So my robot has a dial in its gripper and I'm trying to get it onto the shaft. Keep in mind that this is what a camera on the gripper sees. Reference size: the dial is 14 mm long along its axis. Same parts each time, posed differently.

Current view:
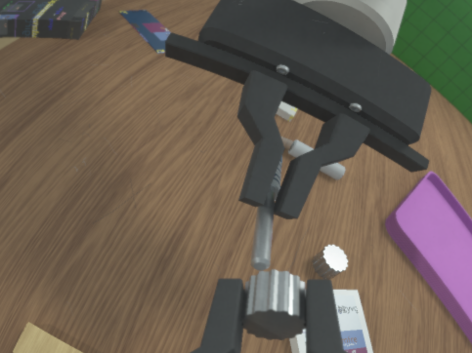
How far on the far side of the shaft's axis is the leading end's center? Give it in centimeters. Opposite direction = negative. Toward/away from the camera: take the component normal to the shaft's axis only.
0.24

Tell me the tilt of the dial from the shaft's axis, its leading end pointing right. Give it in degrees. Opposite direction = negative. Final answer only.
0

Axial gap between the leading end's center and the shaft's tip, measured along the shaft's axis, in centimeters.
0.70 cm

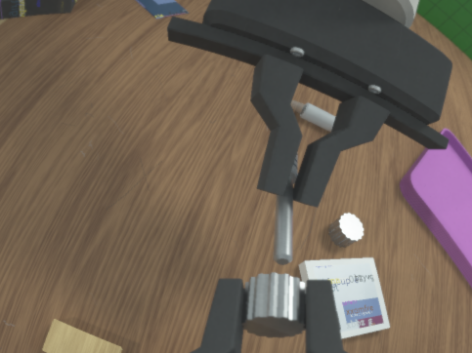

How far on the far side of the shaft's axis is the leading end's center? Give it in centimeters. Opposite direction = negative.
0.01

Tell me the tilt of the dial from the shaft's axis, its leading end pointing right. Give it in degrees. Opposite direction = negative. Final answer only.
0

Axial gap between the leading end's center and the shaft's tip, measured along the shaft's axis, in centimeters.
1.01 cm

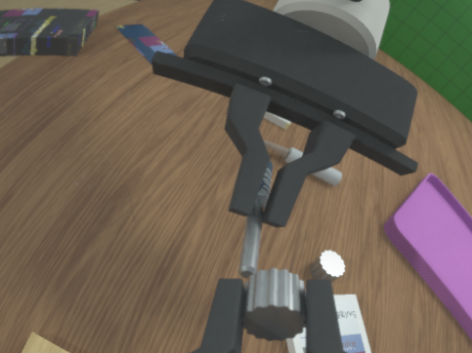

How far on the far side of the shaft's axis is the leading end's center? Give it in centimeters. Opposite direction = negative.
-0.24

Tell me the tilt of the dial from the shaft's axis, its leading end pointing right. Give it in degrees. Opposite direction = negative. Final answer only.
-1

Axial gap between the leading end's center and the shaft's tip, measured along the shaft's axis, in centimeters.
0.71 cm

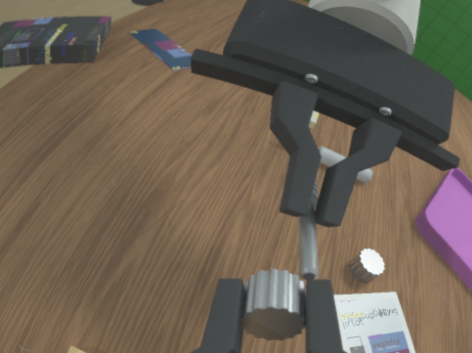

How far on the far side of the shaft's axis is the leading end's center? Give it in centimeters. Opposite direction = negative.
0.03

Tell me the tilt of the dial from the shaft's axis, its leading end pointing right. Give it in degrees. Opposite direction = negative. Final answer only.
0

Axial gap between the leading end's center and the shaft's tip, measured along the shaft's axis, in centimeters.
0.52 cm

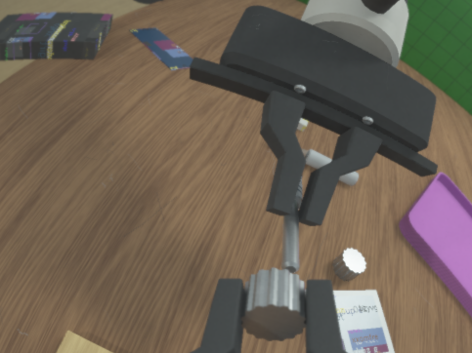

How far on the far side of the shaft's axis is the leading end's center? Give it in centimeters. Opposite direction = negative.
-0.69

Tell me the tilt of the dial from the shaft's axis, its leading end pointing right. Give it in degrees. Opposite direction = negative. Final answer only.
0

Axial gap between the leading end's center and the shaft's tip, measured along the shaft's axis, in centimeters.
1.47 cm

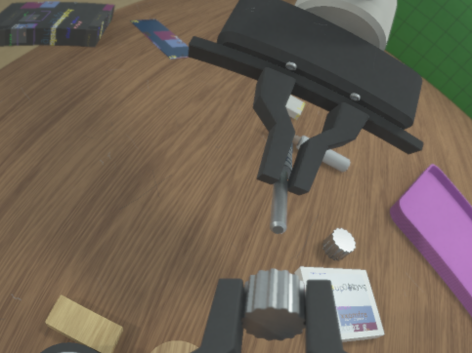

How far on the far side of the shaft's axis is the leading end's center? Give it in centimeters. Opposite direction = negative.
0.00

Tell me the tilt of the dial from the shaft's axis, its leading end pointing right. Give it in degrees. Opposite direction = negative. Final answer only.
0

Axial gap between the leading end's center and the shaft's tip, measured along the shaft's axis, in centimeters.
2.94 cm

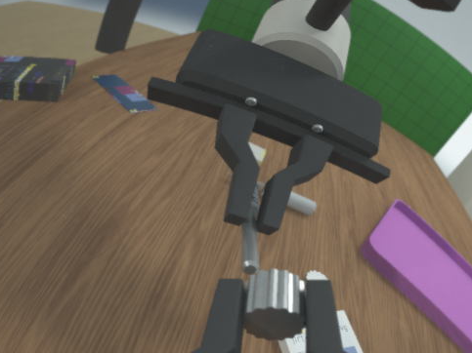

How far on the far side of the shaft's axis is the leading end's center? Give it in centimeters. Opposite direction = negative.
-0.15

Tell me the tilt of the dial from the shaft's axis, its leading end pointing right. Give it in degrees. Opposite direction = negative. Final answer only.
7

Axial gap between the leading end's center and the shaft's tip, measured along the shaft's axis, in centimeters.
1.29 cm

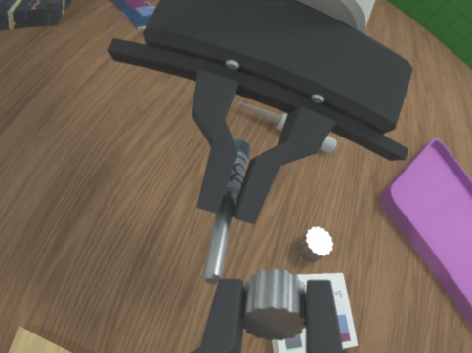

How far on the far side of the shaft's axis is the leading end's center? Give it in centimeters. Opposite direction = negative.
-0.39

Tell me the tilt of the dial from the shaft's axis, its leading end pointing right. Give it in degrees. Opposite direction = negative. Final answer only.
0

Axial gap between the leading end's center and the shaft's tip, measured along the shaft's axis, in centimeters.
0.20 cm
